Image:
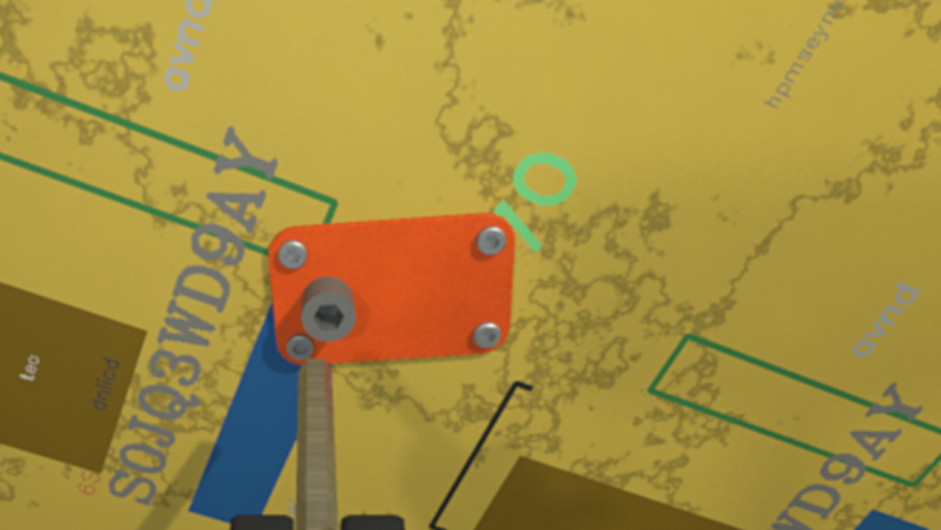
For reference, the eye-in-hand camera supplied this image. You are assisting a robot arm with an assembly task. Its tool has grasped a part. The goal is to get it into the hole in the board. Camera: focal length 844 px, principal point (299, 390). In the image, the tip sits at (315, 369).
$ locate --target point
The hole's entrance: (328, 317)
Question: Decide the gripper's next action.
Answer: Swing the part's rear end 3.0° toward the camera, pivoting on its tip. Twist it 4.2° counterclockwise, as seen from its rear end. Move the part 3 mm right and 3 mm toward the camera. Then slide it straight in.
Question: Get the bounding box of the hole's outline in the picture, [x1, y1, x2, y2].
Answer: [313, 304, 343, 330]
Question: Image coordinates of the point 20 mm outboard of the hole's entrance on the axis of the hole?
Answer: (331, 361)
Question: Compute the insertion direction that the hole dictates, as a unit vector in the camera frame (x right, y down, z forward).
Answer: [0.00, -0.50, 0.86]
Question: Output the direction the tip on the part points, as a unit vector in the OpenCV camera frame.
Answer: [0.01, -0.55, 0.84]
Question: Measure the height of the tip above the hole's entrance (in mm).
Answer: 18 mm
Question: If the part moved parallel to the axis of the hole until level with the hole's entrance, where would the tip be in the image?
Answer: (314, 329)
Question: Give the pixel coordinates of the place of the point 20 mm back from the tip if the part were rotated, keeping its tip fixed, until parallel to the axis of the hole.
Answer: (317, 423)
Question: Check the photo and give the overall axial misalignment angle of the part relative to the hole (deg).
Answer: 3.1°
